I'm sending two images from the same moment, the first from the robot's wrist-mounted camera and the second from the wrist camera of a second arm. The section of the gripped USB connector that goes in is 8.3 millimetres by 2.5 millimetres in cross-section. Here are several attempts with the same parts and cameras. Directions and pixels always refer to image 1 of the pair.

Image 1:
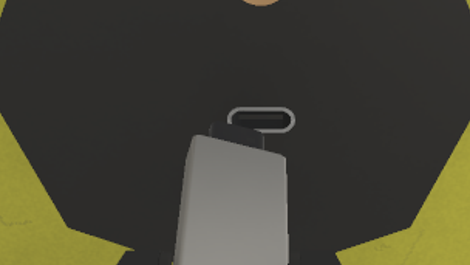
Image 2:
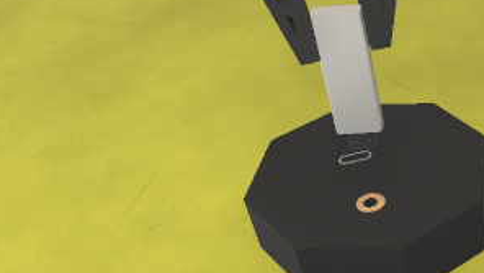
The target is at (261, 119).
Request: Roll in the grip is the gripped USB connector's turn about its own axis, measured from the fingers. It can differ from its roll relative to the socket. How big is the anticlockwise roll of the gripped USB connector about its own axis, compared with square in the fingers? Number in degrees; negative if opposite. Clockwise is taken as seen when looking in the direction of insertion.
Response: -16
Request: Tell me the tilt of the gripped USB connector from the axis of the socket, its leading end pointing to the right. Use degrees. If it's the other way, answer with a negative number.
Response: 0
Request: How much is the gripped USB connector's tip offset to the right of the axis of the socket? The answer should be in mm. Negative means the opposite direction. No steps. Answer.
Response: -3.5
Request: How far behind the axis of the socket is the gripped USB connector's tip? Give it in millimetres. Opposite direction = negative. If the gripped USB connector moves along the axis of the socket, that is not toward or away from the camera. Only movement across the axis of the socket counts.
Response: 0.8
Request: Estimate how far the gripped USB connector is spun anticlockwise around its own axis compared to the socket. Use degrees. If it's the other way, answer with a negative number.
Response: -16
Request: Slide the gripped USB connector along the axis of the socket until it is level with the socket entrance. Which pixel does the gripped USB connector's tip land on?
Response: (237, 123)
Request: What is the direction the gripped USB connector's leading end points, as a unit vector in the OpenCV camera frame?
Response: [0.00, -0.40, 0.92]

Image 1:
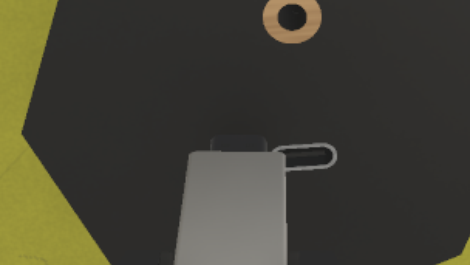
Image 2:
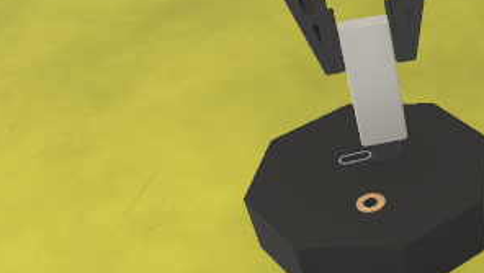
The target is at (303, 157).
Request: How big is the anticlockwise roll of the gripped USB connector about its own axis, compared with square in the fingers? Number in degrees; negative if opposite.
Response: 0
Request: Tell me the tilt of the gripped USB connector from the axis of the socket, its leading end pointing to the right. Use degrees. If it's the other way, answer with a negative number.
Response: 0
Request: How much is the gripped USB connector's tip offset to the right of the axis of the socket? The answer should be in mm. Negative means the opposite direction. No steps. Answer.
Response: -9.7
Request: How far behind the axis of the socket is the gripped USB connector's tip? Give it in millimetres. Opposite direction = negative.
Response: -2.8
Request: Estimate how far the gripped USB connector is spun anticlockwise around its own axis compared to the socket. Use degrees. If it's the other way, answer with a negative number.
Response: -5
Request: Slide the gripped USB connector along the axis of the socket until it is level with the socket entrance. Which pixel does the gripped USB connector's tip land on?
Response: (238, 141)
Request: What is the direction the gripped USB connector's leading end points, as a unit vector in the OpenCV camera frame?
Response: [0.00, -0.35, 0.94]

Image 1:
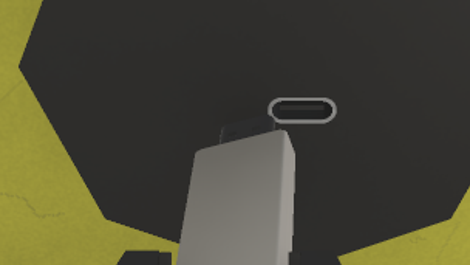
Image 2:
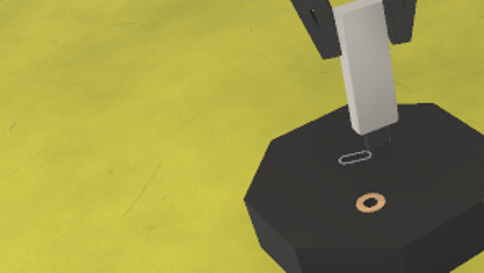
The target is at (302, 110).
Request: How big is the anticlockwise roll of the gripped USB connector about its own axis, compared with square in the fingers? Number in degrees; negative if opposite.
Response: 18
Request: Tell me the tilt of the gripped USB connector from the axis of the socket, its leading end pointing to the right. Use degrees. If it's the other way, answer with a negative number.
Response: 2
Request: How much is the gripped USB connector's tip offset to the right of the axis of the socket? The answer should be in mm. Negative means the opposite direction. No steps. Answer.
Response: -8.1
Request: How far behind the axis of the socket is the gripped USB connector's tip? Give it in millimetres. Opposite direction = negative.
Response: 1.6
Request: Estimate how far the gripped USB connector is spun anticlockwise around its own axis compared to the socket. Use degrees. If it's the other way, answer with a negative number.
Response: 18
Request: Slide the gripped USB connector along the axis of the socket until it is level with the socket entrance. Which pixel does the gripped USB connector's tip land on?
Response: (248, 119)
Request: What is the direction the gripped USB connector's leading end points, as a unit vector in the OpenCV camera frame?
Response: [0.04, -0.43, 0.90]

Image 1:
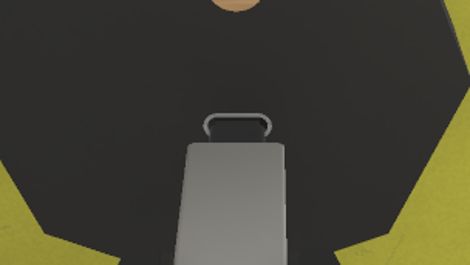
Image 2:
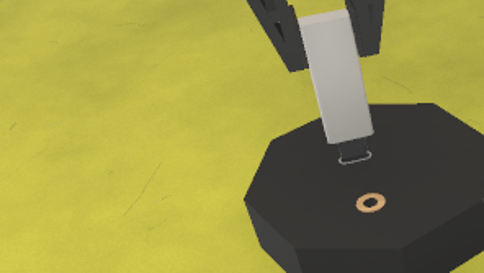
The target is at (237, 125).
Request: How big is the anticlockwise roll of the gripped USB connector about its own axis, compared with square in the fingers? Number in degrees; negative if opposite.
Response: 0
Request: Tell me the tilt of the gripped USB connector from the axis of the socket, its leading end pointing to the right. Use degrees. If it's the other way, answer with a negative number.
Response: 0
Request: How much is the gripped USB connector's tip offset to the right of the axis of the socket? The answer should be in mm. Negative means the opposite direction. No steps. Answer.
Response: 0.0
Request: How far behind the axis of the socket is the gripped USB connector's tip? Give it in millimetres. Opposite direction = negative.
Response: 0.0
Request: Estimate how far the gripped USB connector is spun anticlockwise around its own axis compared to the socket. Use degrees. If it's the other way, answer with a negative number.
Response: 0
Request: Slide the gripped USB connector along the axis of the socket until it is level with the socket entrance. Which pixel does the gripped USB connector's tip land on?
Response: (237, 125)
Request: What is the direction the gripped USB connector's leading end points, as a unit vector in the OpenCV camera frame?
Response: [0.00, -0.41, 0.91]

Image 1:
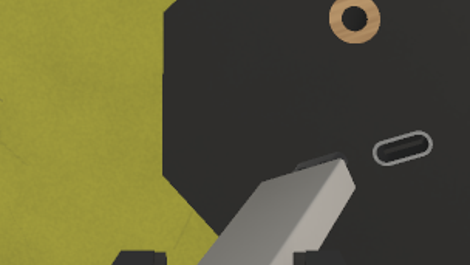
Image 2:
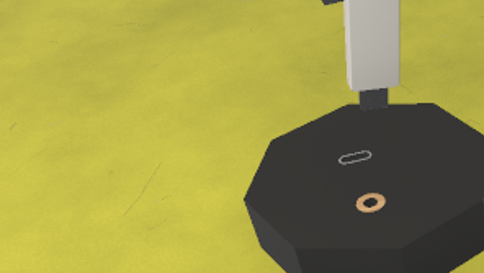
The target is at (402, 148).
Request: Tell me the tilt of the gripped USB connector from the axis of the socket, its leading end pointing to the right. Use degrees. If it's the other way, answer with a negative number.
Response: 6
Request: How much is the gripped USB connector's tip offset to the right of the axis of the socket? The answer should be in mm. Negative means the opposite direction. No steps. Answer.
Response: -11.1
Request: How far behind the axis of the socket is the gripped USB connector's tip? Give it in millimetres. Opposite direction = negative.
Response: -1.7
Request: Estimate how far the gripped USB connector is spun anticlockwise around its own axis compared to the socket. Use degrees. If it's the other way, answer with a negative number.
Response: 3
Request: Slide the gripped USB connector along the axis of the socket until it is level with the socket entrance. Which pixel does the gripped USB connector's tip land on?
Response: (342, 117)
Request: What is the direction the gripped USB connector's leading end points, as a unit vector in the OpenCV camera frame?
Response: [0.33, -0.26, 0.91]
